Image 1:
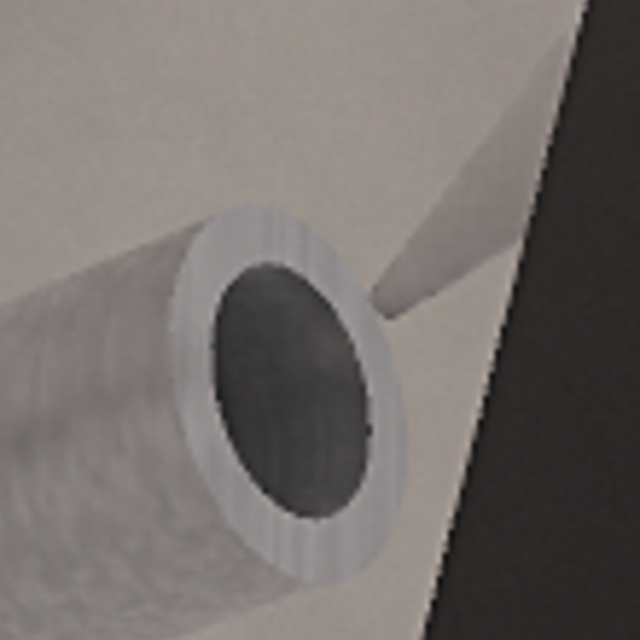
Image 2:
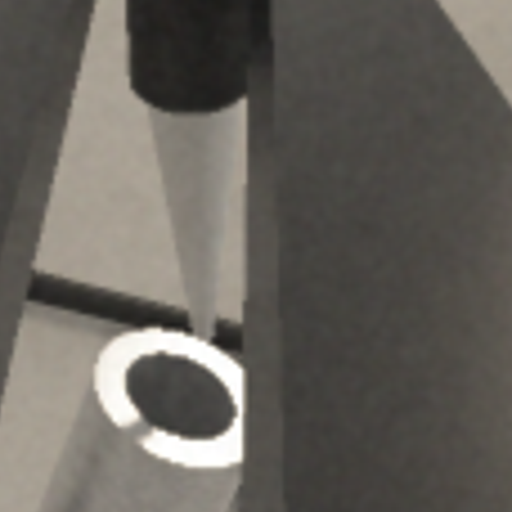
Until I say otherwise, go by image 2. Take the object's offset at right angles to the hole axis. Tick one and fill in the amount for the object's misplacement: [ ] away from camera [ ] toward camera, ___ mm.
Away from camera, 3 mm
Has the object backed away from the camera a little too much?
Yes
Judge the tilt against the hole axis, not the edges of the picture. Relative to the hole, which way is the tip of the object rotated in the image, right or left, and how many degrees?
Right, 21.1 degrees
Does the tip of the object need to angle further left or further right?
Further left
